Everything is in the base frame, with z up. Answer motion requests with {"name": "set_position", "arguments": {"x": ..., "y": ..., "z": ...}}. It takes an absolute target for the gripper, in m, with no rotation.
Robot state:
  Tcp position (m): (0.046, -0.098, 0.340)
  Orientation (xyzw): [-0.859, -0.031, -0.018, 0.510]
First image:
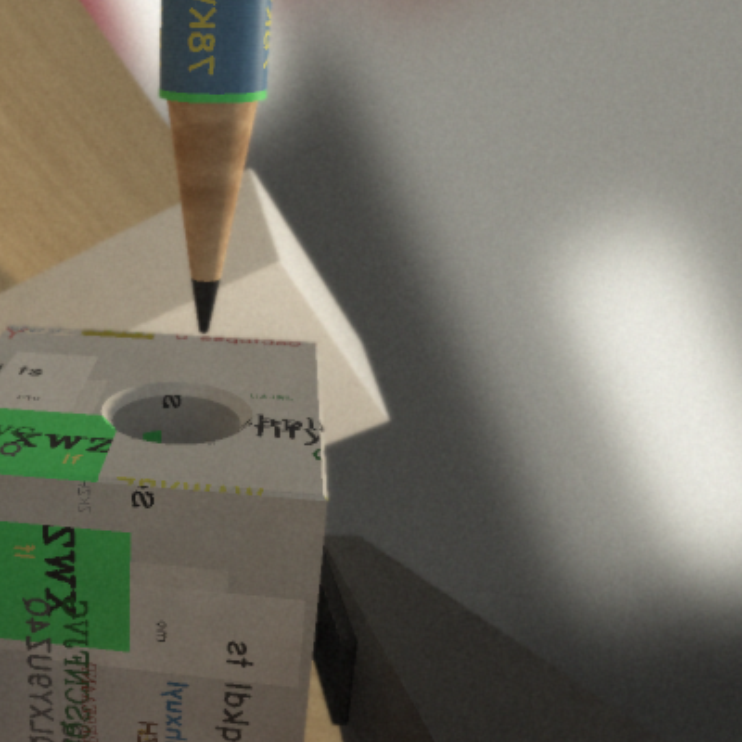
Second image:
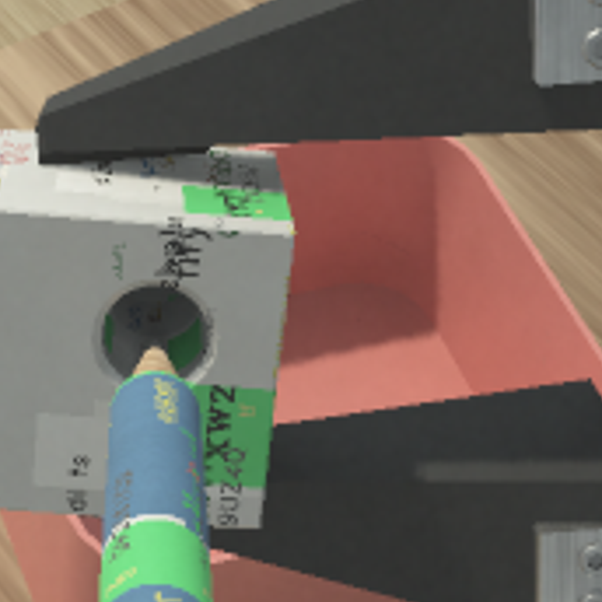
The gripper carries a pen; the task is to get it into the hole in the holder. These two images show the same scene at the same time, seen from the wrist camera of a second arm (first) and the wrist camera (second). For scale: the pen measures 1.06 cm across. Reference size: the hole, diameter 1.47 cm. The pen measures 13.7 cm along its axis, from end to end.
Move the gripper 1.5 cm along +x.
{"name": "set_position", "arguments": {"x": 0.061, "y": -0.098, "z": 0.340}}

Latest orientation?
[-0.859, -0.031, -0.018, 0.510]
